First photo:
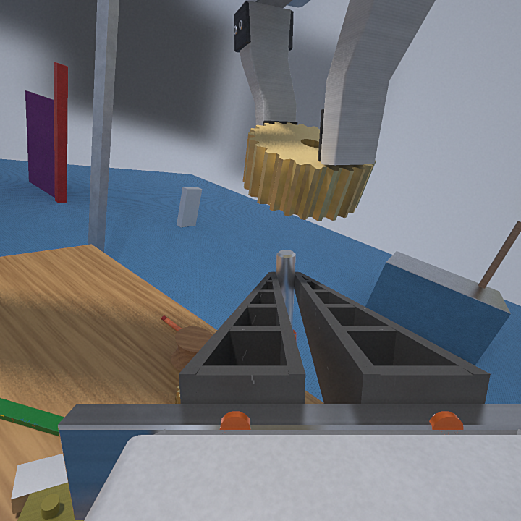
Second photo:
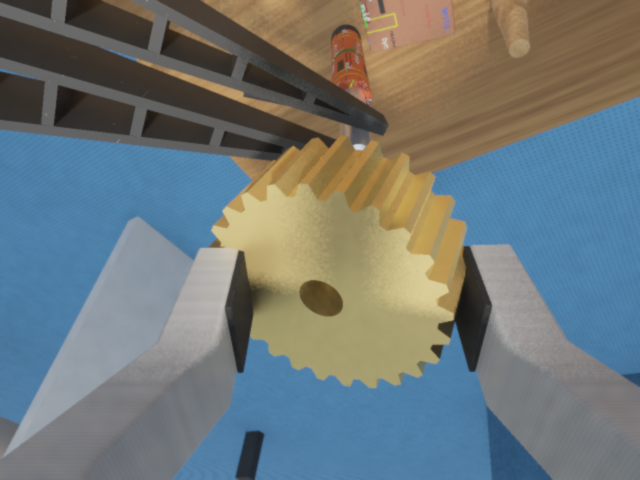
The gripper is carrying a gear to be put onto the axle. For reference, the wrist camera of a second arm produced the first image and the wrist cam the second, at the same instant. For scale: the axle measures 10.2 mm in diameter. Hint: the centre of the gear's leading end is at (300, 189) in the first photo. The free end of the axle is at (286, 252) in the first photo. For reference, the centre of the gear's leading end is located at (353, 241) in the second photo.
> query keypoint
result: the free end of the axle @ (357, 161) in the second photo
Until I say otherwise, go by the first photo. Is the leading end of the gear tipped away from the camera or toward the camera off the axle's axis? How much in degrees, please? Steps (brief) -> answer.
If it were straight, the gear would be seen about 83° from end-on
It's seen about 65° from end-on
Its rear end leans 83 - 65 = 18° toward the camera, so its leading end points away from the camera
Final answer: Away, 18 degrees
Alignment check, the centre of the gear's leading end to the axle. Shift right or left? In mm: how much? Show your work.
Leading end at (300, 189), axle at (286, 252)
Gap along the axis ≈ 32.9 mm
Pushed straight on, it lands at (297, 252)
Its miss has a component of 11.3 px right
Scale that way ≈ 1.88 px/mm
Offset = 11.3 / 1.88 = 6.0 mm
Final answer: Left, 6.0 mm
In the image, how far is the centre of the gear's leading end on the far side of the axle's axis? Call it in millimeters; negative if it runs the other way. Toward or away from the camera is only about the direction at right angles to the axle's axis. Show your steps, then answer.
The first photo: leading end at (300, 189), axle at (286, 252)
The second photo: leading end at (353, 241), axle at (357, 161)
Let g be the gap along the axis, d the offset away from the first photo's camera, and s the offset to the right in the first photo
s ≈ 6.0 mm
In the first photo it looks 31.3 mm out along the axis: 0.95 g + 0.33 d - 0.01 s = 31.3
In the second photo it looks -3.1 mm across the axis (right is positive): 0.79 d - 0.61 s = -3.1
Solving: g = 32.8 mm, d = 0.7 mm
Final answer: 0.7
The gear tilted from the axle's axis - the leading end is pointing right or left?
Left
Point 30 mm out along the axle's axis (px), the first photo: (288, 195)
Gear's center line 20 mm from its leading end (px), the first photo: (310, 148)
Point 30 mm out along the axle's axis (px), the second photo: (363, 217)
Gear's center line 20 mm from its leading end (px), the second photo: (324, 292)
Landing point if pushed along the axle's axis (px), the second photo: (349, 177)
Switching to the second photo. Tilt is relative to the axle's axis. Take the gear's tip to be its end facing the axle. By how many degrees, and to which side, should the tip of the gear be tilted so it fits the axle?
21° to the left
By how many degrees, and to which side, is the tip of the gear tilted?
21° to the right
